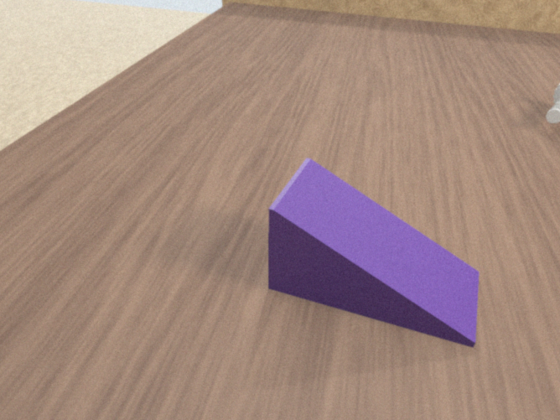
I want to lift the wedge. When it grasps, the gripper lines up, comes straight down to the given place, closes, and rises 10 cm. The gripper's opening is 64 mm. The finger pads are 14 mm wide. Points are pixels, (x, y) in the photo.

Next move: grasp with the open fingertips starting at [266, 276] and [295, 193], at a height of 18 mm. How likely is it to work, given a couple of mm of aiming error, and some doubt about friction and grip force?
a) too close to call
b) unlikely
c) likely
a
